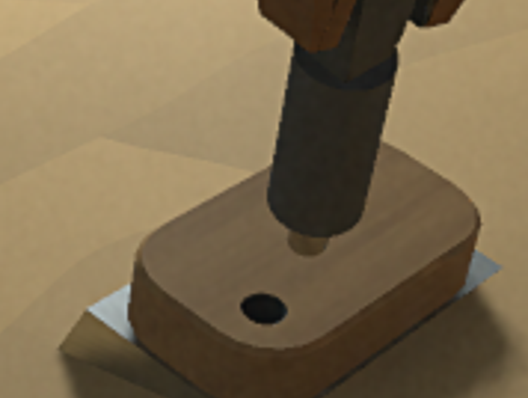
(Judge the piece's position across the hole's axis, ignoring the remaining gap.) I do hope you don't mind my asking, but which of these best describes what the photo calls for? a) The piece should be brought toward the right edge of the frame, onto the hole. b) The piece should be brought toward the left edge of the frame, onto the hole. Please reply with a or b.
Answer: b

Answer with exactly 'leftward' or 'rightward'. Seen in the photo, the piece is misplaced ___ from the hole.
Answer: rightward

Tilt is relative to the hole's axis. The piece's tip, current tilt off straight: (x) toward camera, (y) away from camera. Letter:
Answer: y

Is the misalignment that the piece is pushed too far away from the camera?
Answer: Yes

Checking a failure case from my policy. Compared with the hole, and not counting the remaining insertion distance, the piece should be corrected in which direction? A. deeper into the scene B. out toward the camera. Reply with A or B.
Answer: B
